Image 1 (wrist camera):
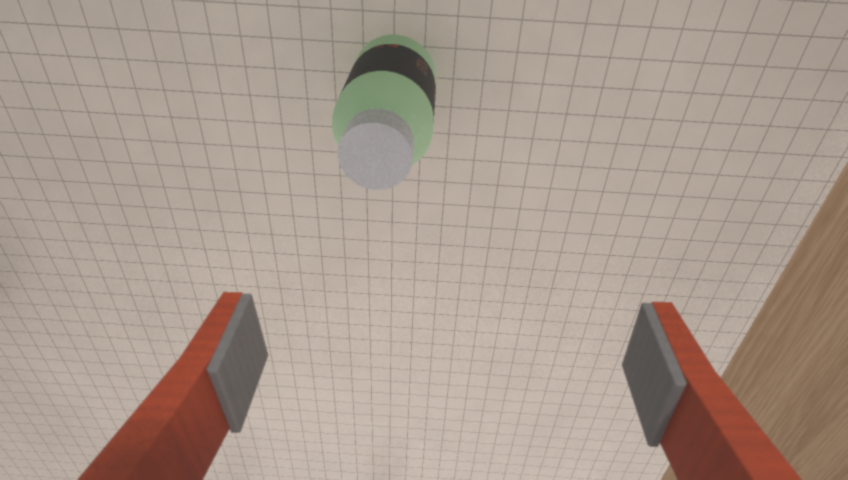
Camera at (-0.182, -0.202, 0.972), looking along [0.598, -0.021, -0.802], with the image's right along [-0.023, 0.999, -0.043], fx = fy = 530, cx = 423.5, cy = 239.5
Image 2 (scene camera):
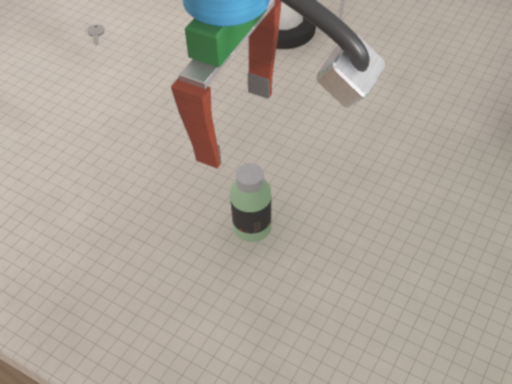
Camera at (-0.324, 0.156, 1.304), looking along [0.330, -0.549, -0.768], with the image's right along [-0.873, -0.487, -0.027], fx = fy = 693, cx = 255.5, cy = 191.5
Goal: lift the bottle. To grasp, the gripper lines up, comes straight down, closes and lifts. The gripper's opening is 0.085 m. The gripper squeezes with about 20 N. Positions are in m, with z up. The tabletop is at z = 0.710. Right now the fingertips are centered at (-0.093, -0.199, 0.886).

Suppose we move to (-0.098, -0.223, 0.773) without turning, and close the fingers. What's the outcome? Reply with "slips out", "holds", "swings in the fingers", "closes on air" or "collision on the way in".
holds
